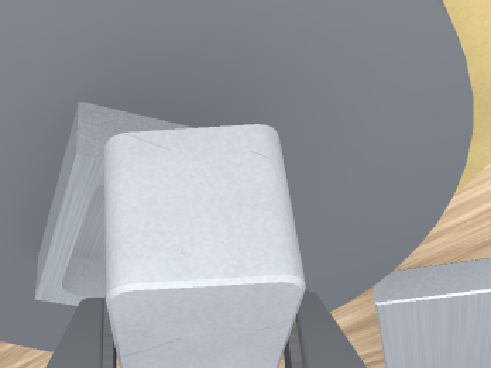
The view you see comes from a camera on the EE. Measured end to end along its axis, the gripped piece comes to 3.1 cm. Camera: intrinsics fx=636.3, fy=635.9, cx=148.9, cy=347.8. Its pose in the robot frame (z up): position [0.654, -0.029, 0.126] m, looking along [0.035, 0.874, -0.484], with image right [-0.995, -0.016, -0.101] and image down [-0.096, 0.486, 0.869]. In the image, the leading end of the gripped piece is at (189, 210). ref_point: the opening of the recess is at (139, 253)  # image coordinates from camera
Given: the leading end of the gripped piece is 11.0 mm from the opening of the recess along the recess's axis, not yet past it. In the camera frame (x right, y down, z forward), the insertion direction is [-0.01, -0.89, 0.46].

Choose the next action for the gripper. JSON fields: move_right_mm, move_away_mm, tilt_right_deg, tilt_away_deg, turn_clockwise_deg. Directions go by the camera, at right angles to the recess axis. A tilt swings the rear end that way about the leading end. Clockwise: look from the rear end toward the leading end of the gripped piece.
{"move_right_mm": -11.1, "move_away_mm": 29.4, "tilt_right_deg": -2, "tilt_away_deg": -1, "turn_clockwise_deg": 19}
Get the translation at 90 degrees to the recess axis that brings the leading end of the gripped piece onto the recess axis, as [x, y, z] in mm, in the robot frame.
[9.6, 29.9, 0.1]
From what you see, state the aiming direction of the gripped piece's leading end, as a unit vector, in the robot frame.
[0.14, -0.04, -0.99]
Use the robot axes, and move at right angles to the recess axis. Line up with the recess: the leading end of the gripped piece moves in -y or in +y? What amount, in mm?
+y, 29.9 mm
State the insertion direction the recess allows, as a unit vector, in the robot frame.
[0.11, -0.03, -0.99]
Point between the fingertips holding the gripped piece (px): (197, 300)
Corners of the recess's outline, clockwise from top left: (97, 178), (237, 206), (170, 308), (58, 292)
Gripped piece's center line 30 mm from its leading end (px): (201, 347)
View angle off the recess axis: 54°
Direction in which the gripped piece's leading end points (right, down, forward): [-0.04, -0.89, 0.45]
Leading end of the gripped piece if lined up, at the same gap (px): (139, 292)
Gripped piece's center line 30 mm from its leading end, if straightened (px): (196, 346)
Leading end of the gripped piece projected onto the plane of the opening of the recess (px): (186, 167)
